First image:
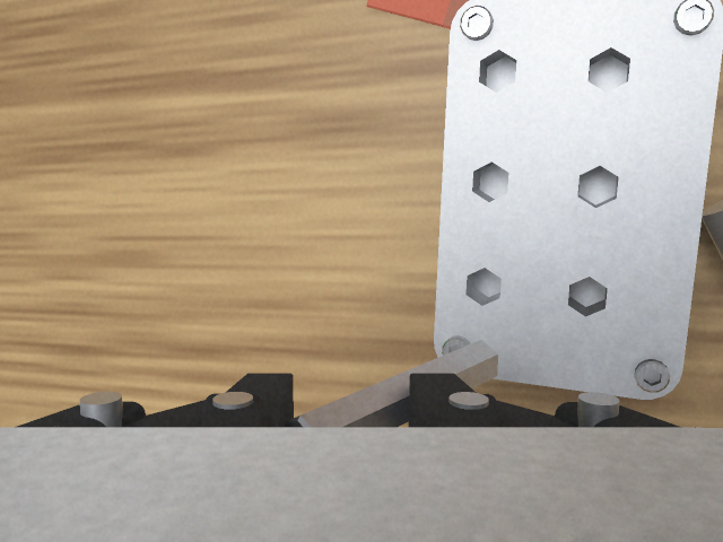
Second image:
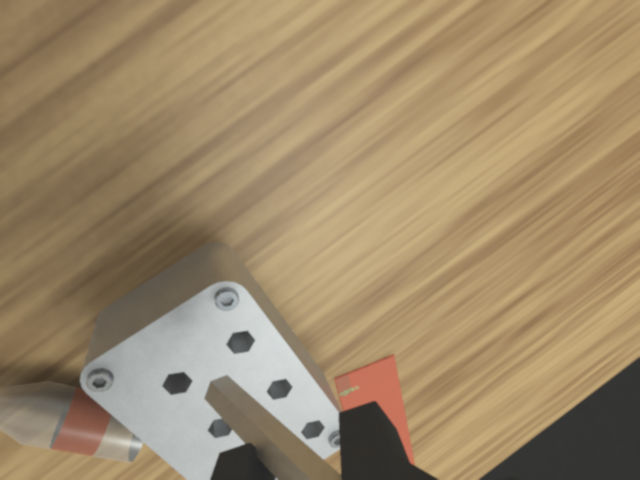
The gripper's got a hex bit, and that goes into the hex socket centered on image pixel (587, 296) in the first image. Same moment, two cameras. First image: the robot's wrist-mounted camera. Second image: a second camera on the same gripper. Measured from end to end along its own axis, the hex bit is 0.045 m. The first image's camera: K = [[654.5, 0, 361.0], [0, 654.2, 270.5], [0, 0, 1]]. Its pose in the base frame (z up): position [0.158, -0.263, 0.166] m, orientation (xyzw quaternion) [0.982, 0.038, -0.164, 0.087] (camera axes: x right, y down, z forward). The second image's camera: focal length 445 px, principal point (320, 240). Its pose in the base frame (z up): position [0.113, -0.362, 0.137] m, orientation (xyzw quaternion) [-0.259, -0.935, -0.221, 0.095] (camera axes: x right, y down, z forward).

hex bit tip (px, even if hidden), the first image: (482, 360)
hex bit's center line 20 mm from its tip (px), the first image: (414, 391)
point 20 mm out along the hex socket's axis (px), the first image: (586, 319)
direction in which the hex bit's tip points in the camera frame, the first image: [0.66, -0.14, 0.73]
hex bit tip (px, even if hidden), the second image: (220, 391)
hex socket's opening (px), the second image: (177, 383)
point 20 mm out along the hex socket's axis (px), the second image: (178, 437)
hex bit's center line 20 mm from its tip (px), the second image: (261, 431)
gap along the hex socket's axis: 24.9 mm
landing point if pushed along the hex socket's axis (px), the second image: (211, 330)
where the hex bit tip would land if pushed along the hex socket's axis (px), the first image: (500, 327)
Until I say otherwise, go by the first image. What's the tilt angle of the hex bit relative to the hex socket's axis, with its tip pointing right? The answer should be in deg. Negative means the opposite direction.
22.3
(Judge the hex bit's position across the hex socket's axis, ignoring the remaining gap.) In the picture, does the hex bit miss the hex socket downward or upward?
It misses downward in the picture.
